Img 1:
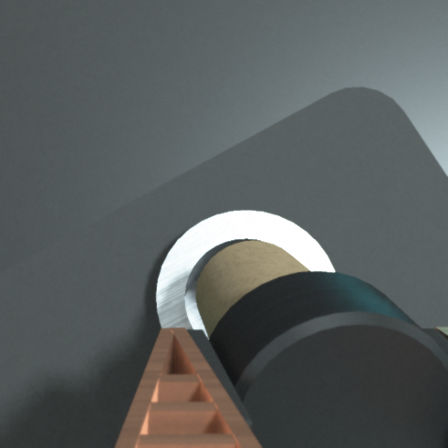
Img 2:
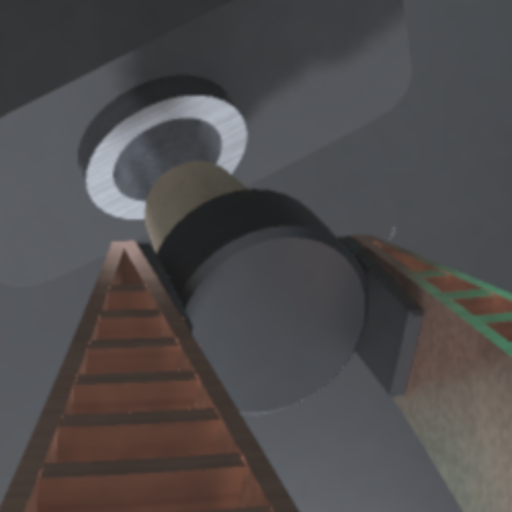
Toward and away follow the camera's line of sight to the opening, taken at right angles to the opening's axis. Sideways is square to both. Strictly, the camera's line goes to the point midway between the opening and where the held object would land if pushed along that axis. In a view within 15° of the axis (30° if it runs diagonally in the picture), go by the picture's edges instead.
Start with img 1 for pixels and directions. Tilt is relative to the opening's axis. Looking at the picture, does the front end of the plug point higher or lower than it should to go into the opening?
higher
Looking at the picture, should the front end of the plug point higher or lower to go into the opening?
lower
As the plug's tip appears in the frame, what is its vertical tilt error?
Tip tilted up
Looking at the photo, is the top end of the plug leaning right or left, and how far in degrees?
Right, 9°
